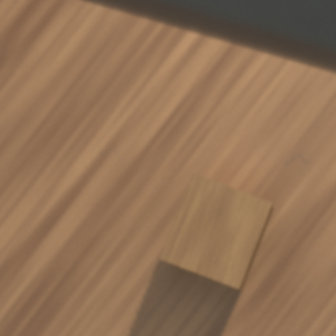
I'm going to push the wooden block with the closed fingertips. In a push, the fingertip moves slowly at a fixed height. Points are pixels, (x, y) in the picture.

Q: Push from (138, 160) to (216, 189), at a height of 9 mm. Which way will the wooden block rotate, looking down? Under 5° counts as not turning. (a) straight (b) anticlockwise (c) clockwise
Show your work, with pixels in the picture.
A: In the picture, it goes mostly right.
The center of mass is at (217, 233).
The push's line passes above the center of mass.
Pushing right, above the center of mass, turns it clockwise.
Answer: c
